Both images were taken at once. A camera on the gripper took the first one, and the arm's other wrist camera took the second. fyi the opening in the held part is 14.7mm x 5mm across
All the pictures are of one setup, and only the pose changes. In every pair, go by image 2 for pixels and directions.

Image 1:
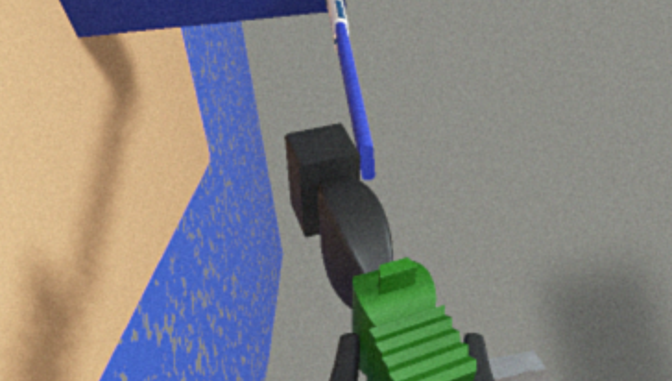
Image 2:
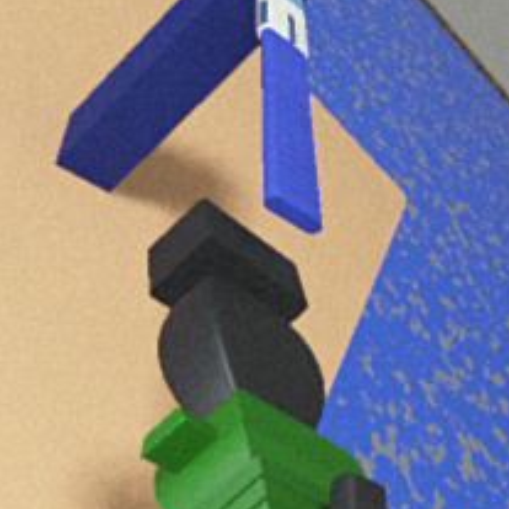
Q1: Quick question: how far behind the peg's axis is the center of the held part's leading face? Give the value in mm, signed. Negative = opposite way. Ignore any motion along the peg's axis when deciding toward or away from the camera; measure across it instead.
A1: 7.4
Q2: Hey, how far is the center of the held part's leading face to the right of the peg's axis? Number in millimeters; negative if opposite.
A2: -12.9
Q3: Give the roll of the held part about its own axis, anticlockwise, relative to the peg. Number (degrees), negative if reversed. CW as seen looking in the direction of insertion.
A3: -6
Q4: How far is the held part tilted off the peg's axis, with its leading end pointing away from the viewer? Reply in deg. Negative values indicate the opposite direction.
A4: 10
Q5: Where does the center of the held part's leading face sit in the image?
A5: (224, 258)
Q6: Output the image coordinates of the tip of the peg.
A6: (293, 215)

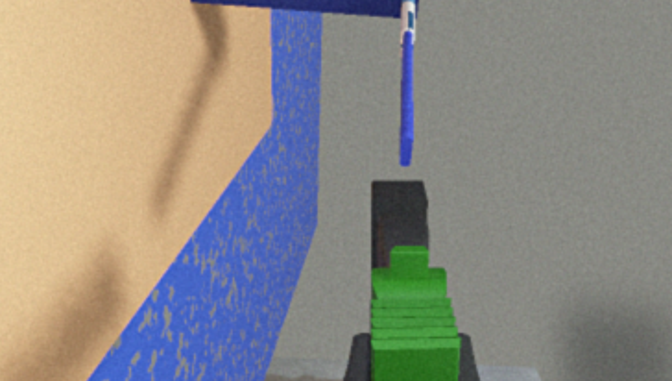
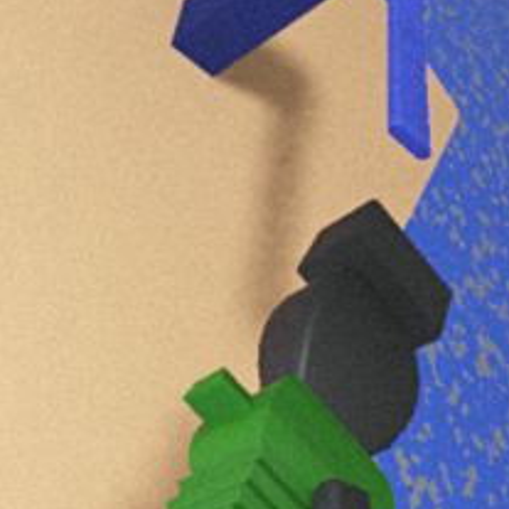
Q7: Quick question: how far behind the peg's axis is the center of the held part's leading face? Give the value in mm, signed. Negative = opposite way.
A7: -2.3
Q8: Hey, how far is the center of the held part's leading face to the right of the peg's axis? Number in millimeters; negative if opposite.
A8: -5.3
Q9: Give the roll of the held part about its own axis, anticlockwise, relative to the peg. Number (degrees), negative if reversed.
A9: 3
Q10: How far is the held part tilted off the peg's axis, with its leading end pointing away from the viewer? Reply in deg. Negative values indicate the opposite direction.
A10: 22
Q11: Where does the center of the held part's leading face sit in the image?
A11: (385, 262)
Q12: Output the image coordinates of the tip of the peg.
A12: (409, 143)

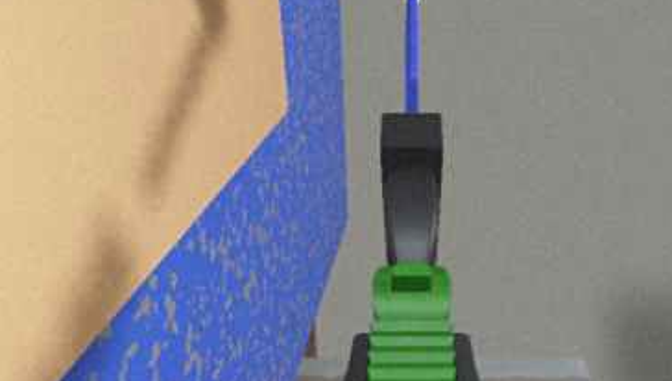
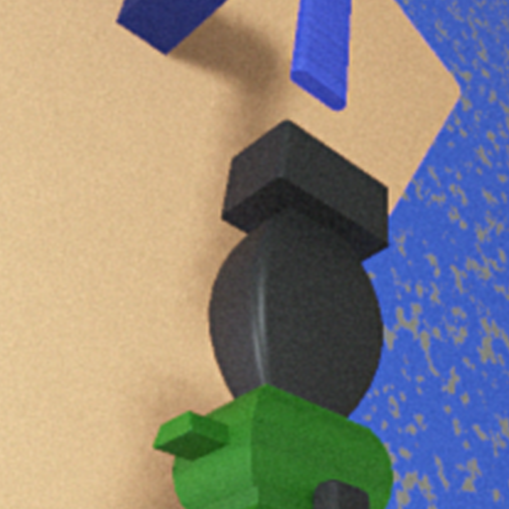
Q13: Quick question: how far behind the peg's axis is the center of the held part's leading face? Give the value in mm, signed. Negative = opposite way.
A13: 0.0
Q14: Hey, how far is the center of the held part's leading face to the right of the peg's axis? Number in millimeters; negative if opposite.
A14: 0.0
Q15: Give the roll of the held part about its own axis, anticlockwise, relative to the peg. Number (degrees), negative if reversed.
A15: 0
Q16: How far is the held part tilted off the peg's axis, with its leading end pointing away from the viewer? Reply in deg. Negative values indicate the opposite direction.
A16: 0
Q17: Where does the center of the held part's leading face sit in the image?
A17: (311, 173)
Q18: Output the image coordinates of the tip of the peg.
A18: (318, 91)
